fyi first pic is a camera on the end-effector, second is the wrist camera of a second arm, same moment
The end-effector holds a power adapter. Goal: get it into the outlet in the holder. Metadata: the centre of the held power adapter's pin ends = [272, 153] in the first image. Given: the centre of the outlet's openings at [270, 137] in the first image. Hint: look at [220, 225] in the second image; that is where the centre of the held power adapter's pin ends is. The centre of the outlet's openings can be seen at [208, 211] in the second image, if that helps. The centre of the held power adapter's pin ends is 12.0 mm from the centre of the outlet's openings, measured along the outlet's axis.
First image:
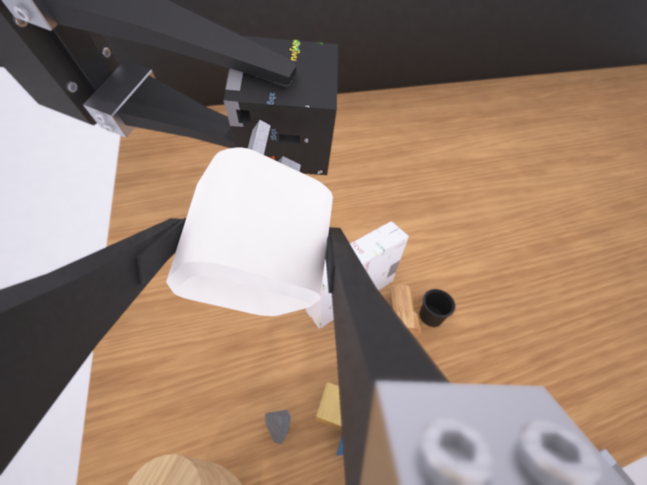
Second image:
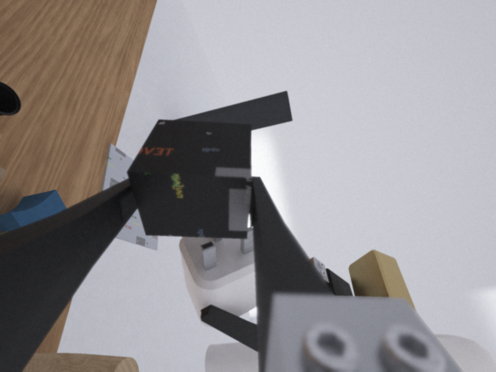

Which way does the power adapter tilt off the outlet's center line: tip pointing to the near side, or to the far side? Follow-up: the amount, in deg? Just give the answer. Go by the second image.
far side, 5°

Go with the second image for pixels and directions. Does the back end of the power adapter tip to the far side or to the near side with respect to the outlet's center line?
near side

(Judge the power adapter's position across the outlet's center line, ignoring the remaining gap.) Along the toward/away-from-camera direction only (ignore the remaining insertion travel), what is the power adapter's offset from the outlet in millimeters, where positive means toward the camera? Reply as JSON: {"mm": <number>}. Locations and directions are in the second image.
{"mm": -1.4}

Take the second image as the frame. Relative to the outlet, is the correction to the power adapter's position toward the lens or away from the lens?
Toward the lens

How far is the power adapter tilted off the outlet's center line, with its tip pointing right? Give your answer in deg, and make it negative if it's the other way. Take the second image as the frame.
-1

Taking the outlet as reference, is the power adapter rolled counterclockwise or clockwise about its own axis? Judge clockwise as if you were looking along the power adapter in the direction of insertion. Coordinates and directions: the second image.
clockwise

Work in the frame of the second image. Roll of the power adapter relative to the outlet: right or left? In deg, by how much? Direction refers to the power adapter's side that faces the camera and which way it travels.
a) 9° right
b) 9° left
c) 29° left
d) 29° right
d
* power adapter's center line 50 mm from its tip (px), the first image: [245, 276]
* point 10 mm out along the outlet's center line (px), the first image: [268, 157]
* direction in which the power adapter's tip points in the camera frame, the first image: [0.11, -0.90, 0.42]
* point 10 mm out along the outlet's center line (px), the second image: [209, 225]
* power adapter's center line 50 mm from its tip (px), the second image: [222, 283]
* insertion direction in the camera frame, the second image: [0.06, -0.77, -0.63]
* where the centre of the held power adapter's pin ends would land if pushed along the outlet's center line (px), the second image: [220, 209]
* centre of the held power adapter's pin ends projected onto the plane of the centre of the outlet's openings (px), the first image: [275, 129]
